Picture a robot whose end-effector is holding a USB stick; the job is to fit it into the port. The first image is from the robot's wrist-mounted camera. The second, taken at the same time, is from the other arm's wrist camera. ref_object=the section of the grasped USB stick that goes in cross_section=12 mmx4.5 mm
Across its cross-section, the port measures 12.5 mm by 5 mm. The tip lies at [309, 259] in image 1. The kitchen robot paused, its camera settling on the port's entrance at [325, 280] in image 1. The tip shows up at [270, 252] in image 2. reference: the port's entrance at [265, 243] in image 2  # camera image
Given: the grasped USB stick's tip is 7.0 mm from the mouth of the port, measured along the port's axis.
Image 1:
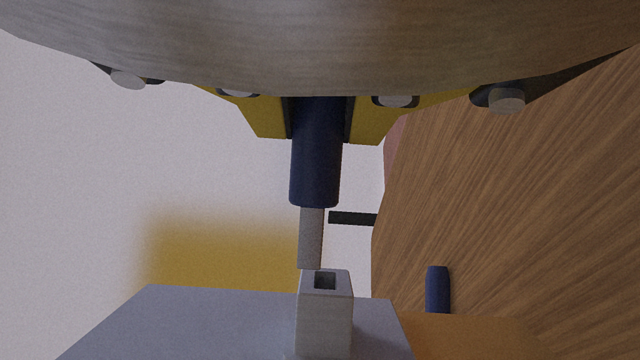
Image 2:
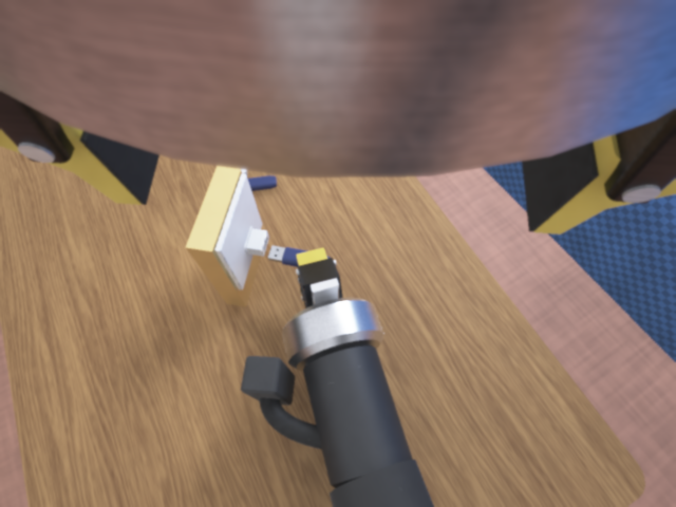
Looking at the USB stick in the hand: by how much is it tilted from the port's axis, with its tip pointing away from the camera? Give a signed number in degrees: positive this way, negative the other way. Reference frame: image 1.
2.7
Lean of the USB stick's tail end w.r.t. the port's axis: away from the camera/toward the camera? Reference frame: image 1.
toward
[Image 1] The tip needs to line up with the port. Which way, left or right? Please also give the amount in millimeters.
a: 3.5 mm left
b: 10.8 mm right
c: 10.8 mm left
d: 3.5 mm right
d
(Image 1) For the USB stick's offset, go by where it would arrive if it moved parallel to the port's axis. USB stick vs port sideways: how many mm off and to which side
3.5 mm, left
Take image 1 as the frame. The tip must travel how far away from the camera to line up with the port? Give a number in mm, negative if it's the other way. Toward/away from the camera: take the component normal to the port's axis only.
9.5
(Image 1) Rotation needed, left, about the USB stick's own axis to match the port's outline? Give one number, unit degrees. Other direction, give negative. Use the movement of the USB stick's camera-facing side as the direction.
-1.1
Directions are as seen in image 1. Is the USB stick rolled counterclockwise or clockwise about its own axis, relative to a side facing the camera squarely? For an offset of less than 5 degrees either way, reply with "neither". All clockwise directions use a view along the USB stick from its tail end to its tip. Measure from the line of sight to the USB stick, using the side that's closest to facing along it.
neither
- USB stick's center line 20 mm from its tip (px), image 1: [316, 160]
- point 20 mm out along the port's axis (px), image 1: [331, 190]
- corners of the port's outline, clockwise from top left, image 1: [314, 271], [335, 272], [337, 290], [313, 288]
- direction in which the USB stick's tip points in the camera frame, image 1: [-0.07, 0.99, 0.14]
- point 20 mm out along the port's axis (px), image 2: [288, 247]
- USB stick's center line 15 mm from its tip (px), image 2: [287, 256]
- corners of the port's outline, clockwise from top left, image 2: [267, 235], [267, 238], [264, 251], [263, 248]
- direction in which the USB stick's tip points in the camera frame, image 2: [-0.98, -0.19, 0.10]
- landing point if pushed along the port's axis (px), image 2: [262, 251]
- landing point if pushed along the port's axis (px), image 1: [307, 293]
